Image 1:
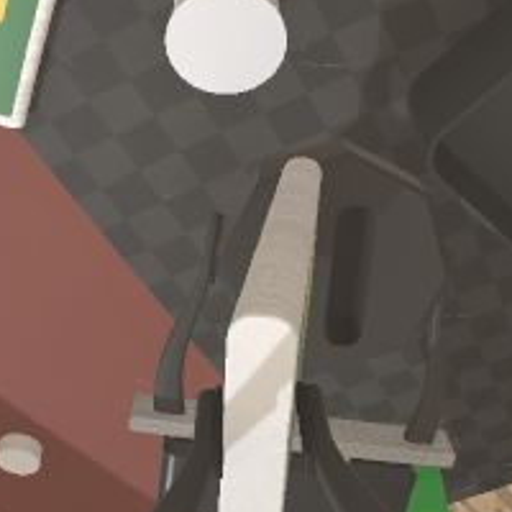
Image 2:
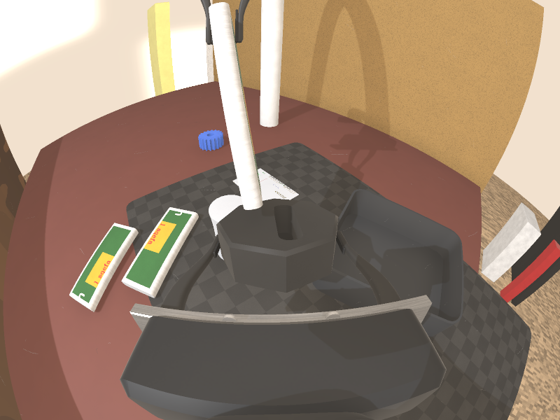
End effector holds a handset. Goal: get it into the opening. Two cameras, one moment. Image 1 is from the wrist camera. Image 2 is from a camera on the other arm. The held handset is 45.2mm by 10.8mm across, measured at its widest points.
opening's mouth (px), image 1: (349, 278)
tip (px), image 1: (297, 232)
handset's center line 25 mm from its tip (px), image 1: (292, 260)
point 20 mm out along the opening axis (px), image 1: (358, 302)
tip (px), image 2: (253, 196)
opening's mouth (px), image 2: (286, 219)
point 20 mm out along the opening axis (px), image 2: (285, 186)
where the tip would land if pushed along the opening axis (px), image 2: (254, 210)
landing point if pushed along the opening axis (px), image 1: (295, 223)
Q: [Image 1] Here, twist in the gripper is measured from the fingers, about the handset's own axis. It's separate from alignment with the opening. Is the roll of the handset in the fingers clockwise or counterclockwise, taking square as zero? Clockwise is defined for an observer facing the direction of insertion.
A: clockwise
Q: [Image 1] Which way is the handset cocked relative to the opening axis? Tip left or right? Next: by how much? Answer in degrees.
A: 7 degrees right
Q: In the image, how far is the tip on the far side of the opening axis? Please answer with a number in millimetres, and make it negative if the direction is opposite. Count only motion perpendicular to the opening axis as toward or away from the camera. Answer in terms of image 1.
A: -22.6
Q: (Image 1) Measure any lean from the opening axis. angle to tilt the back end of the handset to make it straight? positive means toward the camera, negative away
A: -2°
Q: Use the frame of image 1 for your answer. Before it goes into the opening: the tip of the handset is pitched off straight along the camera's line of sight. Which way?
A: Away from the lens
